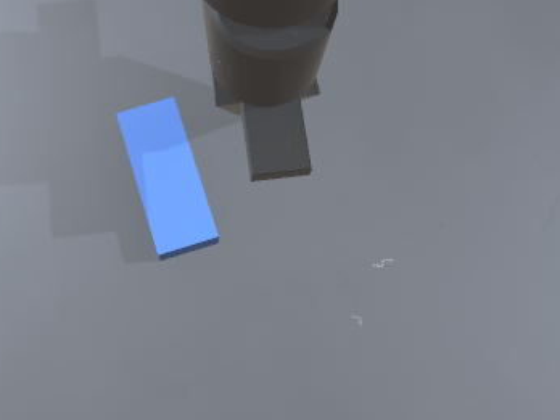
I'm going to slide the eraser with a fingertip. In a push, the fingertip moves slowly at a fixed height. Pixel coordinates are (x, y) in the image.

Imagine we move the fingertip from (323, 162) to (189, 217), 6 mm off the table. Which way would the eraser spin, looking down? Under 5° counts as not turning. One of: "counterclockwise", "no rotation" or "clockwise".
clockwise
